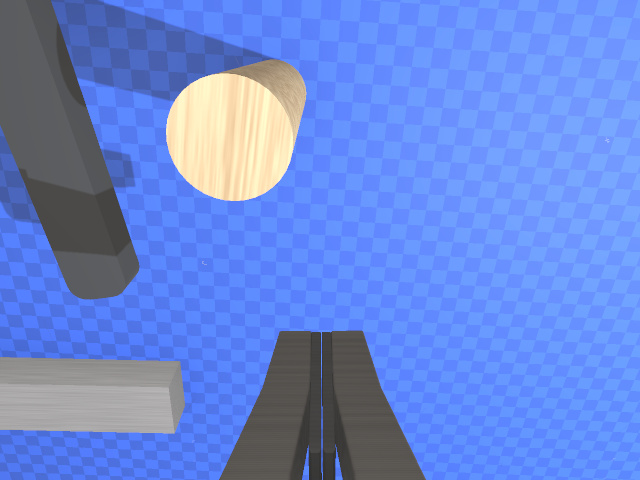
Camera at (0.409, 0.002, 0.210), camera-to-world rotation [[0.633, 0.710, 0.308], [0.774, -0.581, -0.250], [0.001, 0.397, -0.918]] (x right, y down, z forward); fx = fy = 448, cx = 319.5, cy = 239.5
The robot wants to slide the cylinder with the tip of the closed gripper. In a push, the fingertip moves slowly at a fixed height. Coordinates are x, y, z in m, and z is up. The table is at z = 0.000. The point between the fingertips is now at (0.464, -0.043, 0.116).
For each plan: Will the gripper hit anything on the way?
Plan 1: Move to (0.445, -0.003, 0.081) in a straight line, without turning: No.
